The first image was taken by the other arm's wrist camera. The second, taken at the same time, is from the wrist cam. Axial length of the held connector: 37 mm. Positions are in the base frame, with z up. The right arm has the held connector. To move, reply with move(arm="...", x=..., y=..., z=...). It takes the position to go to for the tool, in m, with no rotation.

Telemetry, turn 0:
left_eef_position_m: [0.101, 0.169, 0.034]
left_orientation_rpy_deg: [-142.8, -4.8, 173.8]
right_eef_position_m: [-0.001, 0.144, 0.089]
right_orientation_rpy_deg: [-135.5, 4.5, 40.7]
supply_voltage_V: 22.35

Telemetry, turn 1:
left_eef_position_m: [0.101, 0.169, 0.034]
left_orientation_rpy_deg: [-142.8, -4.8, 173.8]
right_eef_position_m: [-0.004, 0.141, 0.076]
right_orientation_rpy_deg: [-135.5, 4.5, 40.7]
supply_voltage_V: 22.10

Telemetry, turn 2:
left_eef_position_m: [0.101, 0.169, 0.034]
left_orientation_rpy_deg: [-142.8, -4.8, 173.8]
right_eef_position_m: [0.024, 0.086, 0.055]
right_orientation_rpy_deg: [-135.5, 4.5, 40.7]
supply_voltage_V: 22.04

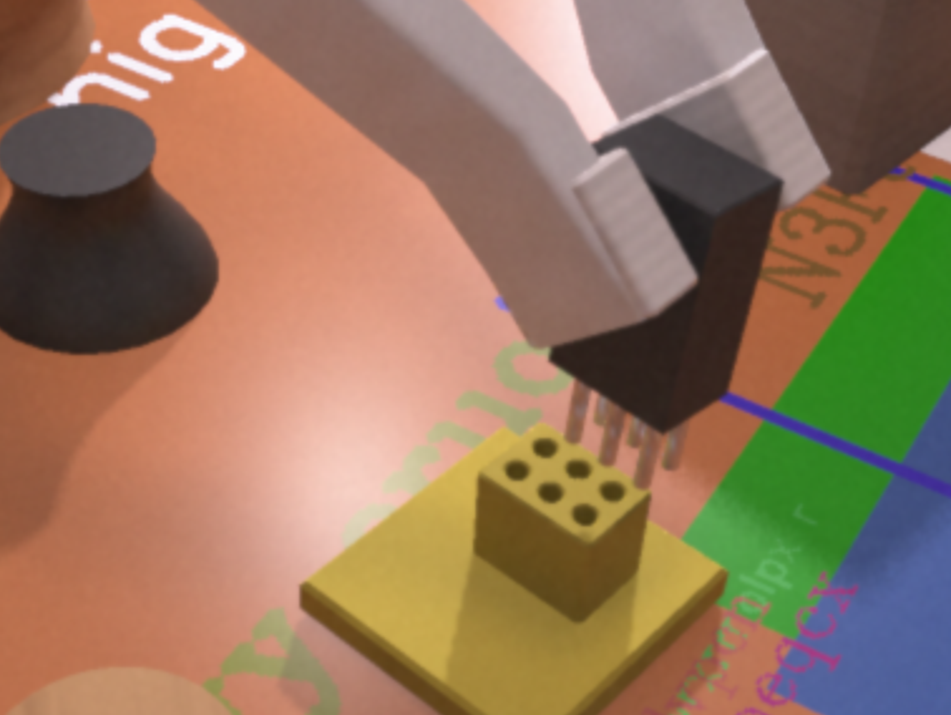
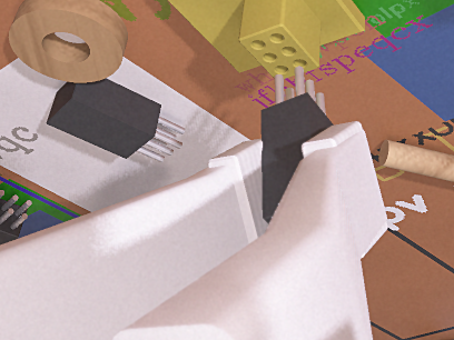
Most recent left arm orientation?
[-142.8, -4.8, 173.8]
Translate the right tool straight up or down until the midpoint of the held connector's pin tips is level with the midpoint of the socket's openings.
move(arm="right", x=0.024, y=0.086, z=0.049)
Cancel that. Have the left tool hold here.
move(arm="left", x=0.101, y=0.169, z=0.034)
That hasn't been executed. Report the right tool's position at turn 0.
[-0.001, 0.144, 0.089]
